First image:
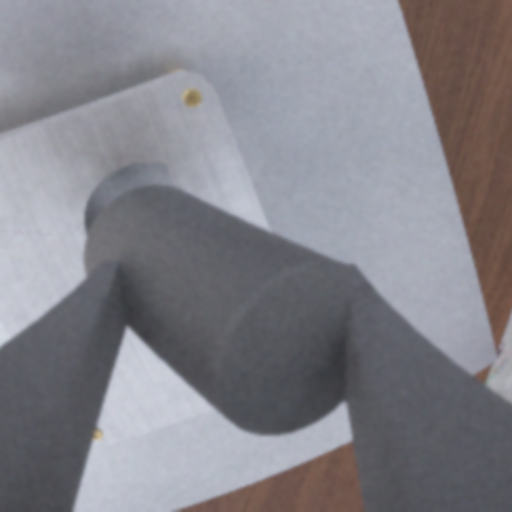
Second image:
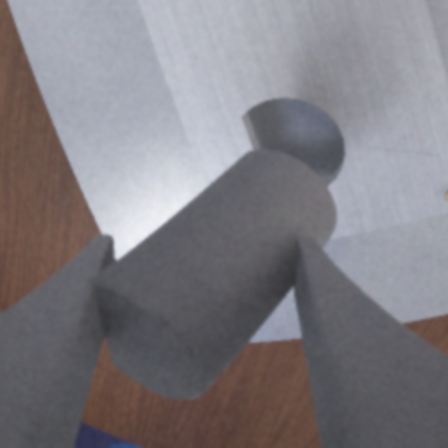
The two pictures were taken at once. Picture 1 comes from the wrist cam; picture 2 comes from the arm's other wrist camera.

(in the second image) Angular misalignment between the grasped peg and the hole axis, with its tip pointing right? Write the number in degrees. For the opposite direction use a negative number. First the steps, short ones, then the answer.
Tip at [280, 200]
50 mm back along its center line: [135, 344]
If it were straight, that would be at [221, 358]
The difference has a component of 87.7 px left
At about 6.22 px/mm, that's 87.7 / 6.22 = 14.1 mm
Its back end leans asin(14.1 / 50) = 16° that way, so its tip points right
So: +16
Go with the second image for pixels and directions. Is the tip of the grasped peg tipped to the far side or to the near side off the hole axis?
near side
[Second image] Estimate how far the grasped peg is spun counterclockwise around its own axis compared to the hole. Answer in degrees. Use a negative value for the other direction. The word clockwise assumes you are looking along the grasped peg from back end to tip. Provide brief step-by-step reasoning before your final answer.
Across its tip, its midline runs from [241, 188] to [322, 212]
Matched to the hole, that would run from [244, 200] to [320, 200]
So it's rolled about 19° clockwise
So: -19
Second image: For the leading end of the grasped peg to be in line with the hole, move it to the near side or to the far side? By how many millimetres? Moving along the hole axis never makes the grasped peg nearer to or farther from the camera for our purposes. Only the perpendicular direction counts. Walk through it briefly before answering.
The second image: tip at [280, 200], hole at [287, 150]
The first image: tip at [150, 250], hole at [149, 222]
Let g be the gap along the axis, d the offset away from the second image's camera, and s the offset to the right in the second image
s ≈ 2.5 mm
In the second image it looks 11.6 mm out along the axis: 0.48 g + 0.88 d - 0.02 s = 11.6
In the first image it looks 5.8 mm out along the axis: 0.42 g - 0.82 d - 0.4 s = 5.8
Solving: g = 20.4 mm, d = 2.1 mm
So: 2.1 mm to the near side
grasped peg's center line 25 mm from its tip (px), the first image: [213, 295]
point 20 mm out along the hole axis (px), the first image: [160, 260]
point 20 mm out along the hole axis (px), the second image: [273, 189]
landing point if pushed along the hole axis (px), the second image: [294, 159]
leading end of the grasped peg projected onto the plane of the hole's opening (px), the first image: [140, 212]
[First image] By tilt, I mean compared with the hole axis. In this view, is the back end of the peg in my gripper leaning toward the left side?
No
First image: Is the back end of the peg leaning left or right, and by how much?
Right, 19°
